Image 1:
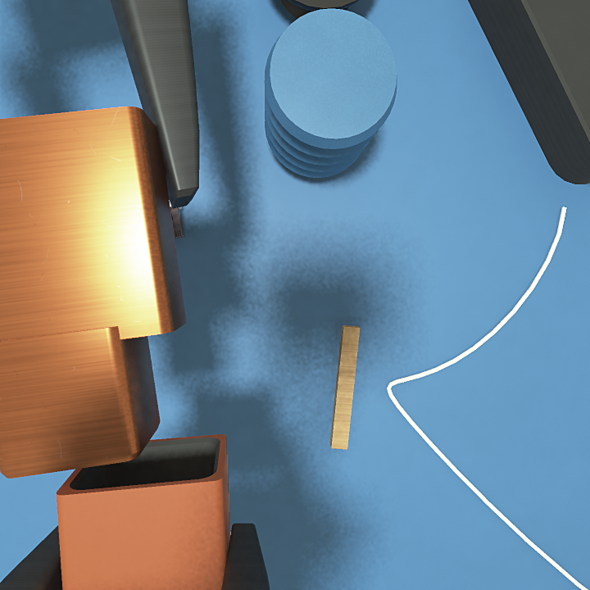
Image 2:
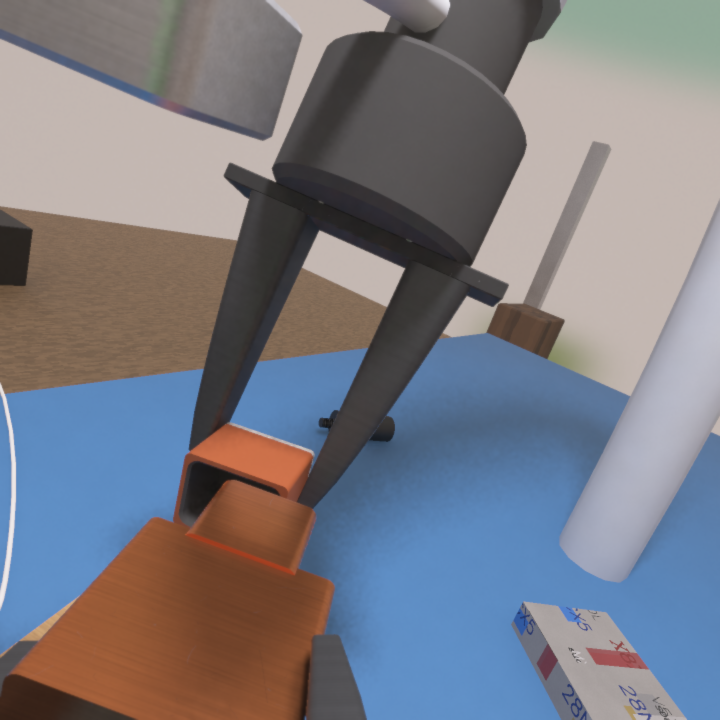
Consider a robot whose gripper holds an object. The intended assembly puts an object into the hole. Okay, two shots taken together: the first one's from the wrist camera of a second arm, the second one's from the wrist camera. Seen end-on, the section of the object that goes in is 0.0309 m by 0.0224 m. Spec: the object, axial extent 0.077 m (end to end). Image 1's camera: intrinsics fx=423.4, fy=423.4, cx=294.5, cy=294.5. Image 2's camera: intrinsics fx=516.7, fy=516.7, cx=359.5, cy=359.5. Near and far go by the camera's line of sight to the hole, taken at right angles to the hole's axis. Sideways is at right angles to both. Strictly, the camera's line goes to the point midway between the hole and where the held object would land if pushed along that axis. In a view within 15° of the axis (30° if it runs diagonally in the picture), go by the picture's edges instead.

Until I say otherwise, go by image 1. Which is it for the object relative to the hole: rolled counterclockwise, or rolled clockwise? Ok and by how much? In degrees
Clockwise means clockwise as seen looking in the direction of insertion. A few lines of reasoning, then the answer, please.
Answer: Across its leading end, its midline runs from (27, 458) to (149, 441)
Matched to the hole, that would run from (25, 460) to (150, 439)
So it's rolled about 4° clockwise
Answer: Clockwise, 4 degrees
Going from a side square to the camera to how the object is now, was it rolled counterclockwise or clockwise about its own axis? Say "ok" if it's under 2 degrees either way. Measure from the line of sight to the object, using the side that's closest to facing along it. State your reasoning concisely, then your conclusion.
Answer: Across its leading end, its midline runs from (27, 458) to (149, 441)
Square to the camera, that would run from (18, 469) to (150, 432)
So it's rolled about 25° clockwise
Answer: Clockwise
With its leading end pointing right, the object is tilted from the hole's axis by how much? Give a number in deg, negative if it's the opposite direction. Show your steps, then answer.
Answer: Leading end at (89, 449)
50 mm back along its center line: (56, 247)
If it were straight, that would be at (76, 245)
The difference has a component of 20.5 px left
At about 4.73 px/mm, that's 20.5 / 4.73 = 4.3 mm
Its rear end leans asin(4.3 / 50) = 5° that way, so its leading end points right
Answer: 5
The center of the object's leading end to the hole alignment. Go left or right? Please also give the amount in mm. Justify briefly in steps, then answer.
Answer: Leading end at (89, 449), hole at (152, 460)
Gap along the axis ≈ 5.5 mm
Pushed straight in, it lands at (90, 471)
Its miss has a component of 63.3 px left
Scale that way ≈ 4.34 px/mm
Offset = 63.3 / 4.34 = 14.6 mm
Answer: Right, 14.6 mm
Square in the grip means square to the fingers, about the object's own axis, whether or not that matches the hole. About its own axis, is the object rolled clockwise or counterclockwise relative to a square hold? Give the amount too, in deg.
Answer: Clockwise, 19 degrees
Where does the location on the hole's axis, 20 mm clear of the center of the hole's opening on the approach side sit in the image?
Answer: (148, 384)
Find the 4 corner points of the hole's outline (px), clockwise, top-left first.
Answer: (102, 447), (217, 437), (212, 475), (69, 489)
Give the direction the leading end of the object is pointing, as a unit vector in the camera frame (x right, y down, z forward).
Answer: [0.12, 0.99, 0.07]
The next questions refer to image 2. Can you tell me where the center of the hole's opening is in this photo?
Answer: (228, 506)
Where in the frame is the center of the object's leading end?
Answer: (263, 521)
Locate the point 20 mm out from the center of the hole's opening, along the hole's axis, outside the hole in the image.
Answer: (198, 540)
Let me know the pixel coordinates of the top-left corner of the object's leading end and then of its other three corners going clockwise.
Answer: (229, 477), (316, 509), (297, 564), (212, 533)
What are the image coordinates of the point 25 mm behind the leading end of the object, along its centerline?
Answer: (237, 572)
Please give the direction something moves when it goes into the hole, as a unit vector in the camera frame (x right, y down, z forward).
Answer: [0.20, -0.22, 0.95]
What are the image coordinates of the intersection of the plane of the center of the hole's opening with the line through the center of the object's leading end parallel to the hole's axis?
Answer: (270, 513)
